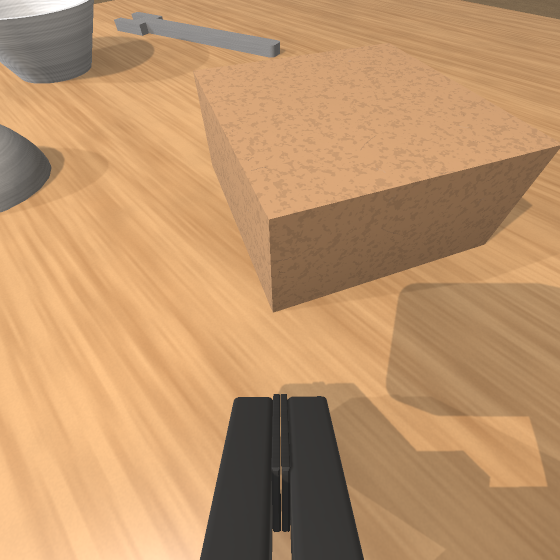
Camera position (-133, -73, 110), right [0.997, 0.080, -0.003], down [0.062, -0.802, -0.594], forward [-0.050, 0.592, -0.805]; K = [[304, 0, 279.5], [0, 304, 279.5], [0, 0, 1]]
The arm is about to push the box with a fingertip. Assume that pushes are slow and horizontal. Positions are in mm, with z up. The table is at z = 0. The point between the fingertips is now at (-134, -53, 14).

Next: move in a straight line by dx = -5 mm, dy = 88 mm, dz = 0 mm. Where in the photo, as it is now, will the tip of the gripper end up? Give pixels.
(285, 213)

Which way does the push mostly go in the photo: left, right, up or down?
up

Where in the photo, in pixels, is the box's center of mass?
(339, 157)

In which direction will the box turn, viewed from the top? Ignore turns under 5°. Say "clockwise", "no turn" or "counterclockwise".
clockwise
